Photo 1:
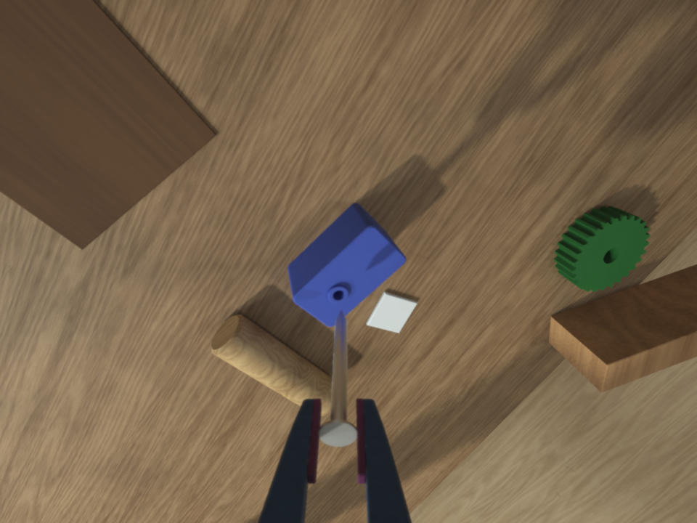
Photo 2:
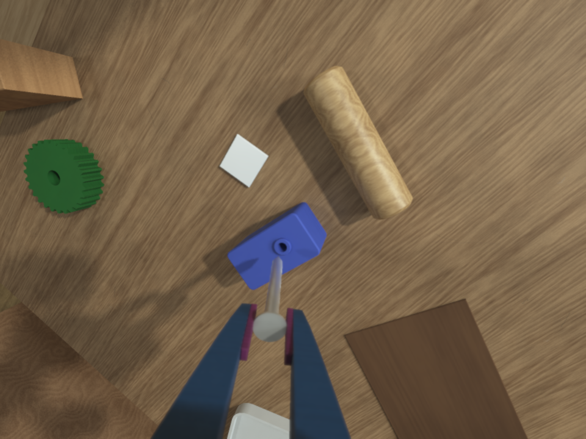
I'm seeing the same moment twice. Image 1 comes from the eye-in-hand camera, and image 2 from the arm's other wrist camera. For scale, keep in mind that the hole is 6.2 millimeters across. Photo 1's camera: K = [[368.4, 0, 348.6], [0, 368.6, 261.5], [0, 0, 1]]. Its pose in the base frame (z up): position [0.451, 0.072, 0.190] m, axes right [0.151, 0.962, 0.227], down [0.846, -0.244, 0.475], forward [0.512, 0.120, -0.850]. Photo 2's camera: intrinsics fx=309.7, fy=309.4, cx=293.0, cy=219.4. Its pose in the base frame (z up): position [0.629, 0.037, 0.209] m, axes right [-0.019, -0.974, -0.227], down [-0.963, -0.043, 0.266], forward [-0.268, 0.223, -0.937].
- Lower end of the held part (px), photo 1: [341, 310]
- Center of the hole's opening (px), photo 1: [338, 295]
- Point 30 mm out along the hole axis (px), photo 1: [352, 332]
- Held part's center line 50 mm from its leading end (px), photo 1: [339, 395]
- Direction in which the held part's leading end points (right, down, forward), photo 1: [0.00, -0.50, 0.87]
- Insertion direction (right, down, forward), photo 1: [-0.23, -0.47, 0.85]
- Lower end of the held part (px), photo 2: [278, 256]
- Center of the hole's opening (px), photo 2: [282, 247]
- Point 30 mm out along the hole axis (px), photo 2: [267, 267]
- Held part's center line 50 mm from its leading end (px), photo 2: [272, 304]
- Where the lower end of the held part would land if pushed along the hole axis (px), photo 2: [284, 248]
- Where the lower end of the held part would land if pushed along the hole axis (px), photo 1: [336, 295]

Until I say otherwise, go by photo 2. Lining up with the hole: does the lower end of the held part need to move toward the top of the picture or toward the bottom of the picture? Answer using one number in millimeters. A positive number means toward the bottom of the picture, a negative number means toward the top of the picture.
-0.5

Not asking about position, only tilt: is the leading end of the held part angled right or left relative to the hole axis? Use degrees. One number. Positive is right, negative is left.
-13.1

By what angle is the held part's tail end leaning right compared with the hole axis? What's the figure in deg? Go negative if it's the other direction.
13.1

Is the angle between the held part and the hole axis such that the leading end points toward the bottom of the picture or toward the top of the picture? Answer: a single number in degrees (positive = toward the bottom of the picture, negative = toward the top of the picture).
-0.9

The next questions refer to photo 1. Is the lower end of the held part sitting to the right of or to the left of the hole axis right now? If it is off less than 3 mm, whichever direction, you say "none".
none

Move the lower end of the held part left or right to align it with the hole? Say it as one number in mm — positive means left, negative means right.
-1.2
